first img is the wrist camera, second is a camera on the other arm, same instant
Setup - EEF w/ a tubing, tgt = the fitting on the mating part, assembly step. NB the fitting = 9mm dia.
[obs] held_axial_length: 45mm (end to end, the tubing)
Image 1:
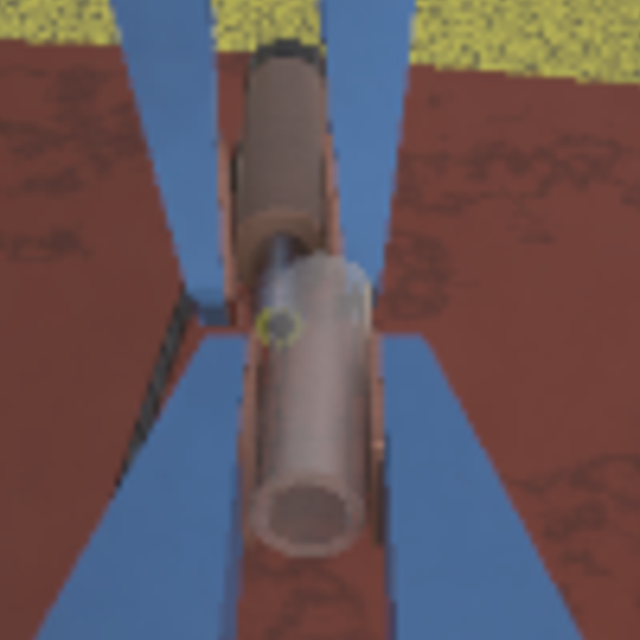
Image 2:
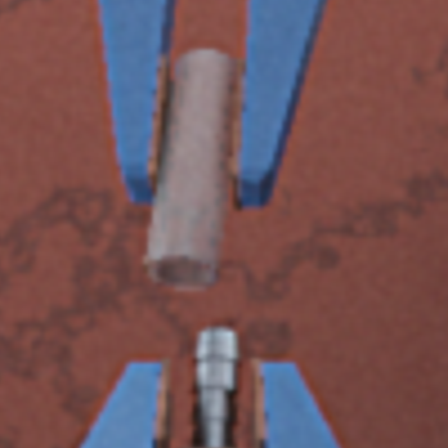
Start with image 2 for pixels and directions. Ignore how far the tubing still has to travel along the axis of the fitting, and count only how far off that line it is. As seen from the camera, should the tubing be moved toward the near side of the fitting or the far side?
far
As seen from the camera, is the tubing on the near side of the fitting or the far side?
near
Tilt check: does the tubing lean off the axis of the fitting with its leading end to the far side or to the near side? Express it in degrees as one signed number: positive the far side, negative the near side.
-5
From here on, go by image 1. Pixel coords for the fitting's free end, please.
(279, 326)
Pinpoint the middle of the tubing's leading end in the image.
(323, 293)
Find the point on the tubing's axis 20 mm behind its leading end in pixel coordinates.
(317, 380)
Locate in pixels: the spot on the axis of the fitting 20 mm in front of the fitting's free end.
(278, 400)
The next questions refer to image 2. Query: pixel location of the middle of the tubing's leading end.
(181, 274)
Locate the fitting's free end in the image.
(218, 335)
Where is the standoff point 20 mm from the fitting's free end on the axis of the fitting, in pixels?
(222, 235)
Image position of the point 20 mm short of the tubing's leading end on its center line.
(194, 178)
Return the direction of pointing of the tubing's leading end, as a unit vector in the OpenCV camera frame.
[-0.10, 0.94, -0.32]
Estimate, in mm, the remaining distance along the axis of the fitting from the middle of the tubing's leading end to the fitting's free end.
8.1 mm
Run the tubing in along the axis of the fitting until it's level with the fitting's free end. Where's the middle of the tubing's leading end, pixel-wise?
(179, 317)
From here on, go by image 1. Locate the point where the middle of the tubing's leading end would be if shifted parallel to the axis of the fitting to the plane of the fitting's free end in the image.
(322, 266)
